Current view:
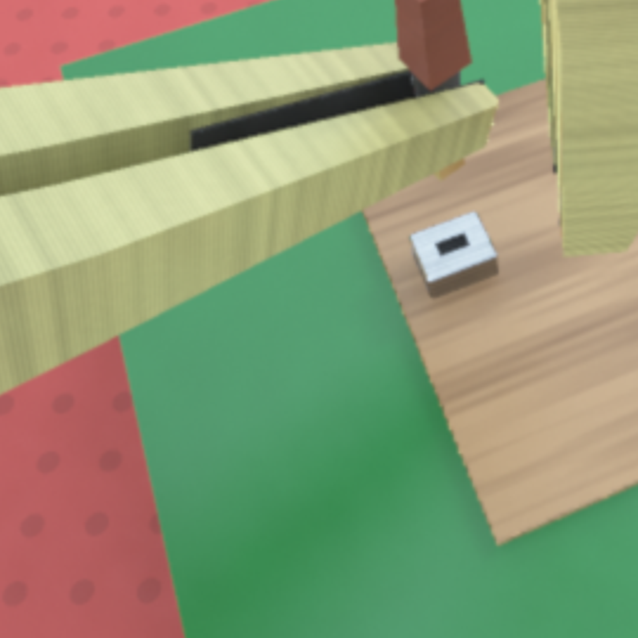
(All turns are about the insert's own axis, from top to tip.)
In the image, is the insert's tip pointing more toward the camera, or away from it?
Away
